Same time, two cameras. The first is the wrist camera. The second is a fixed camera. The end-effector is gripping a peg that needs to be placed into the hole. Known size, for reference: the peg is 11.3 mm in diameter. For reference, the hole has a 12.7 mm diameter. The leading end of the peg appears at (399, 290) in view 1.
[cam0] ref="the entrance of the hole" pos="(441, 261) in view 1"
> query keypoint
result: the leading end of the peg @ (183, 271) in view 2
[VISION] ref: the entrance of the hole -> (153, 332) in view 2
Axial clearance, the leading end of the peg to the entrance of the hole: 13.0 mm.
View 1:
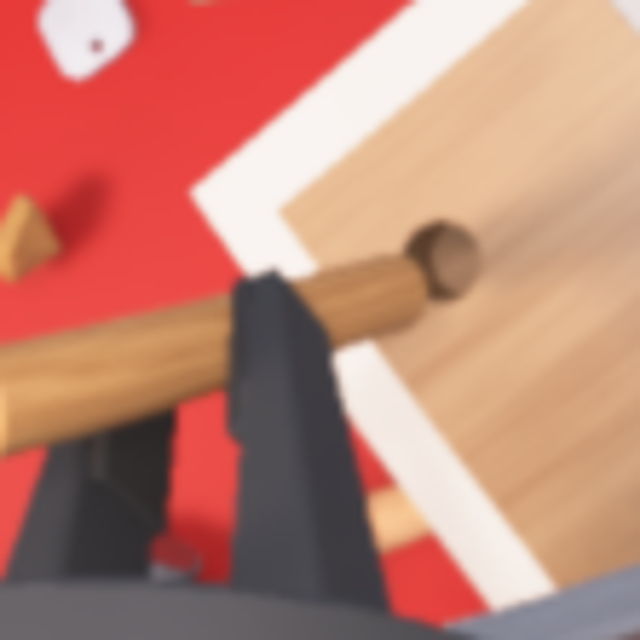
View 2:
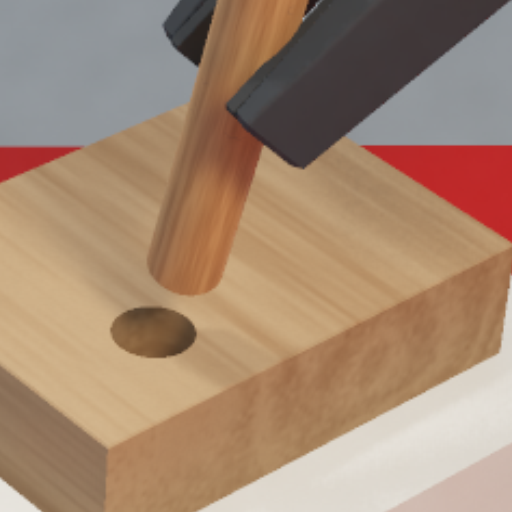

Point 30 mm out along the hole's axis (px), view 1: (383, 271)
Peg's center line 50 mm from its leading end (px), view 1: (159, 359)
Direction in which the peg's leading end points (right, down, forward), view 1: [0.59, 0.03, 0.80]
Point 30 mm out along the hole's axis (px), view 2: (163, 161)
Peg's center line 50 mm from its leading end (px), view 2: (251, 38)
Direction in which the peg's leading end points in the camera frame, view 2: [-0.16, 0.58, 0.80]
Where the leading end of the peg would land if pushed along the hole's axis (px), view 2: (178, 343)
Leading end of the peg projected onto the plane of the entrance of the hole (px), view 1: (423, 285)
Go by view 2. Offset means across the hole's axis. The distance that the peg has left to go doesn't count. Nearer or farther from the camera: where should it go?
farther
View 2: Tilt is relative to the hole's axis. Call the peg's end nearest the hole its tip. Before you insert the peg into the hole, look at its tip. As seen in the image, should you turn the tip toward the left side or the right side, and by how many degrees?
The right side, 8 degrees
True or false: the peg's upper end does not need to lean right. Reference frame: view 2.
true
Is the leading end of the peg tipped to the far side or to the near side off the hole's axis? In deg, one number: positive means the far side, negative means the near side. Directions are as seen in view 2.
16
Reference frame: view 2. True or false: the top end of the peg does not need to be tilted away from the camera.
False
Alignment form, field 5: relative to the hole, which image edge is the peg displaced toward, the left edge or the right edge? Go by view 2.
Right edge
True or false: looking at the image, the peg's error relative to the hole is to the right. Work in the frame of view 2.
True
